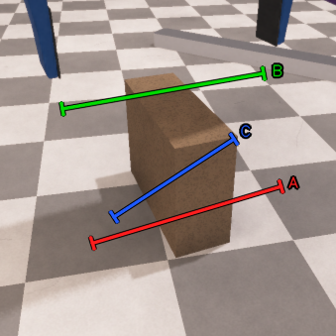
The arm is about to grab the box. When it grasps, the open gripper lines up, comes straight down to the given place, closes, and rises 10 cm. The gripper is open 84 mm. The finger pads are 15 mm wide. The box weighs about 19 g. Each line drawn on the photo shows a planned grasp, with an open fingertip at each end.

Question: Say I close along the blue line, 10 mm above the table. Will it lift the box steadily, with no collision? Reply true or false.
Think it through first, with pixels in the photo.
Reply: Open fingertips: [114, 216] and [233, 139]
Way in: clear.
The fingers overlap it by 40 mm from their tips.
Width at the pads: 32 mm
Once gripped, the pads press on it head-on.
Weight: about 19 g
Center of mass: [174, 156], 4 mm horizontally from the middle of where it's gripped
The pads can hold that.
Answer: true
